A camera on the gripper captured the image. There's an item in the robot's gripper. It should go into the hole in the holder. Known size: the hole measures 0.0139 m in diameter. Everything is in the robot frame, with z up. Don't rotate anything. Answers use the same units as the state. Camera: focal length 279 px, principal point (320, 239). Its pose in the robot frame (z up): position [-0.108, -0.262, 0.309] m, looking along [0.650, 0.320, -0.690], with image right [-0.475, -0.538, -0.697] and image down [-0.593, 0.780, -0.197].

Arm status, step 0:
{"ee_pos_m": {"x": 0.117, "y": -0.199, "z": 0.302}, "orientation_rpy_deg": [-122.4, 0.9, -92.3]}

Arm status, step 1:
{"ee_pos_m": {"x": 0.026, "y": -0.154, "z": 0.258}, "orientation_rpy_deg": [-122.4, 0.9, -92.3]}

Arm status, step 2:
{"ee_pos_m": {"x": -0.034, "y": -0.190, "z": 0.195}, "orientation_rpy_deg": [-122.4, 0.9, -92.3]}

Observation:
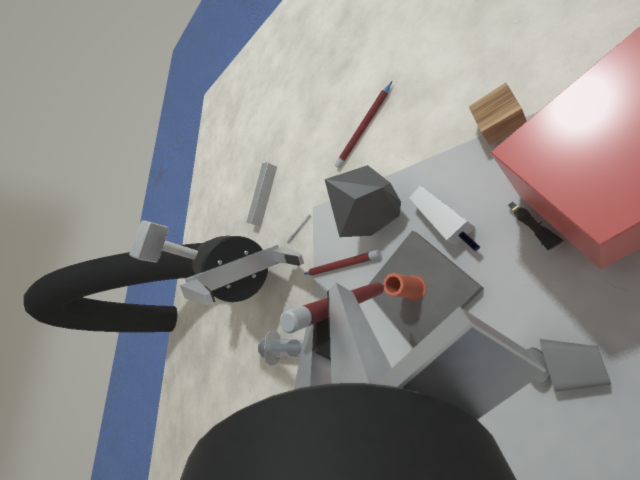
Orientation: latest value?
[-122.4, 0.9, -92.3]

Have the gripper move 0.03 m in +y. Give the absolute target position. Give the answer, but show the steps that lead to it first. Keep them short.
Now at {"x": -0.034, "y": -0.190, "z": 0.195}
Move by {"x": 0.000, "y": 0.030, "z": 0.000}
x: -0.034 + 0.000 = -0.034
y: -0.190 + 0.030 = -0.160
z: 0.195 + 0.000 = 0.195
Final answer: {"x": -0.034, "y": -0.160, "z": 0.195}

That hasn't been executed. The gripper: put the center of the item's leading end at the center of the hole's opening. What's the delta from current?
{"x": 0.004, "y": 0.000, "z": -0.019}

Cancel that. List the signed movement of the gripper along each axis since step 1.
{"x": -0.060, "y": -0.036, "z": -0.063}
